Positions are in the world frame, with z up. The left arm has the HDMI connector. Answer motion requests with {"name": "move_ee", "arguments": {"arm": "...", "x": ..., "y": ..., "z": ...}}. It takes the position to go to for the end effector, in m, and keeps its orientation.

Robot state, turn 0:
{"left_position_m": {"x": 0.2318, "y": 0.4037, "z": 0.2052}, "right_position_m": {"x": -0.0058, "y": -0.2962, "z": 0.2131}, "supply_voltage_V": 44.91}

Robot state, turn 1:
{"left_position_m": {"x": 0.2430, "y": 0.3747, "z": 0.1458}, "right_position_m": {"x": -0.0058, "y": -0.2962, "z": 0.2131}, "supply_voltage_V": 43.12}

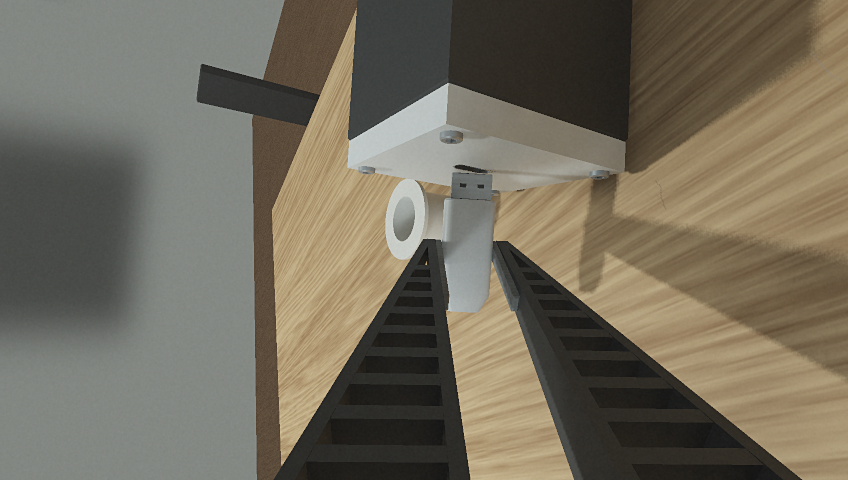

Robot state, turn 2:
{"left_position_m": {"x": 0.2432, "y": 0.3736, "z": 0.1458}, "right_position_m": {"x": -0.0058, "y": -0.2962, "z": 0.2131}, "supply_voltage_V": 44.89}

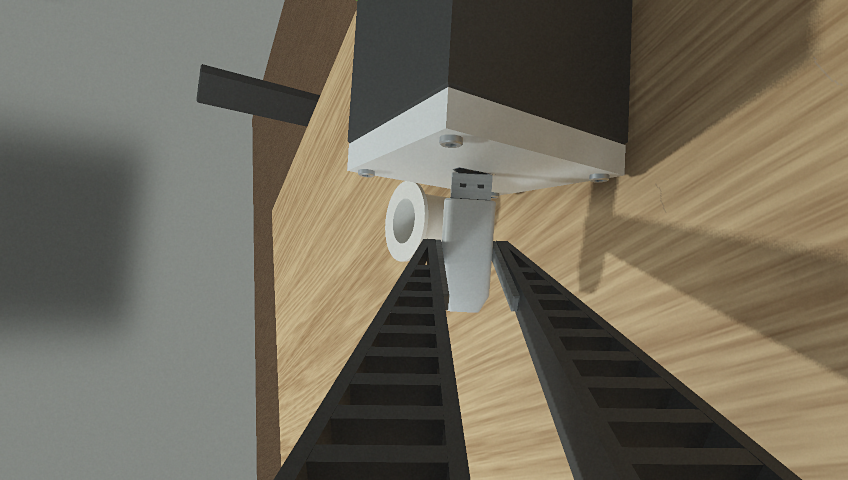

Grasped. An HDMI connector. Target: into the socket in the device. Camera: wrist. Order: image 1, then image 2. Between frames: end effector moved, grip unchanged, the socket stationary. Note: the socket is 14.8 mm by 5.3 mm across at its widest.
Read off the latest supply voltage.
44.89 V

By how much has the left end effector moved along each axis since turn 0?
{"x": 0.0114, "y": -0.0301, "z": -0.0594}

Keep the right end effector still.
{"name": "move_ee", "arguments": {"arm": "right", "x": -0.0058, "y": -0.2962, "z": 0.2131}}
